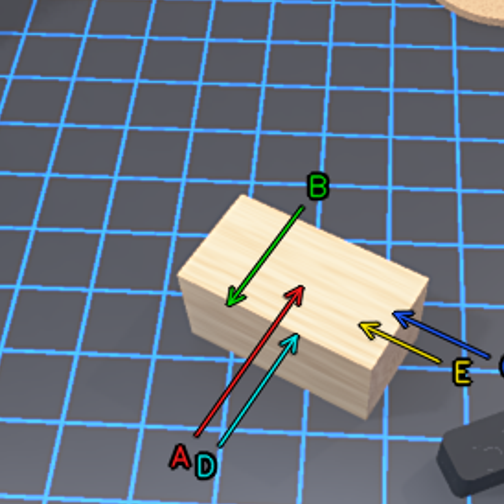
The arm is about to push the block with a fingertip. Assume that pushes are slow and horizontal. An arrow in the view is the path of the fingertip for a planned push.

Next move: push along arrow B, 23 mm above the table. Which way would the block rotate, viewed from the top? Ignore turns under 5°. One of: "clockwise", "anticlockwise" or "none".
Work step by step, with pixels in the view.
The push goes from (302, 207) to (229, 304).
In the view, it goes mostly down.
The center of mass is at (303, 307). Projected to the push's height, it's at (303, 301).
The push's line passes left of the center of mass.
Pushing down, left of the center of mass, turns it counterclockwise.
Answer: anticlockwise
